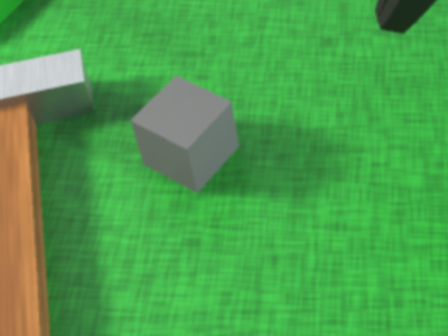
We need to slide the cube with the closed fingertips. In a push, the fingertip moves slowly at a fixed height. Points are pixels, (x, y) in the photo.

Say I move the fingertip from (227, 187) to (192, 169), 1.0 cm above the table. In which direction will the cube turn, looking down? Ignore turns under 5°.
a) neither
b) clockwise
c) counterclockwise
b

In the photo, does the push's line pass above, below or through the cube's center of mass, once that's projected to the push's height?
Below it

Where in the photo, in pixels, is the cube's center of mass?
(186, 133)

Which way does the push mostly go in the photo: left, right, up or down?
left
